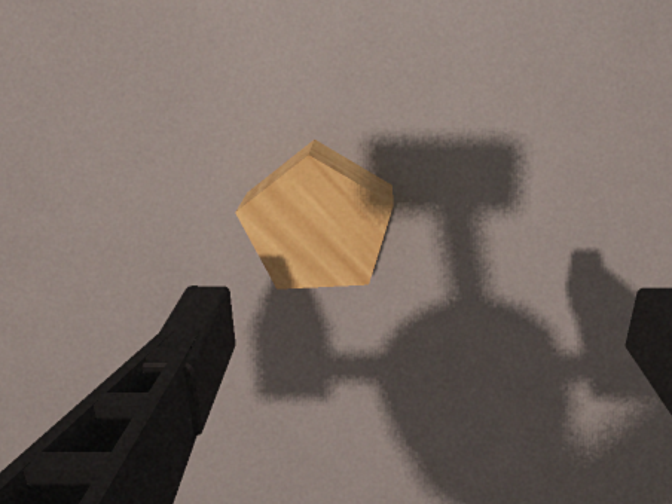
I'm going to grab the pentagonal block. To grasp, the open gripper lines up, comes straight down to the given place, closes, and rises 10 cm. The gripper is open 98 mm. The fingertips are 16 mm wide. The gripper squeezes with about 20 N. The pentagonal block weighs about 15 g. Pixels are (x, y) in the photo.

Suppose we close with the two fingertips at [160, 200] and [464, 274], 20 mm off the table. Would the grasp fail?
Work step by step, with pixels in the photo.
Way in: clear.
Between the pads: nothing. They close 5 mm short of it.
Answer: Yes.
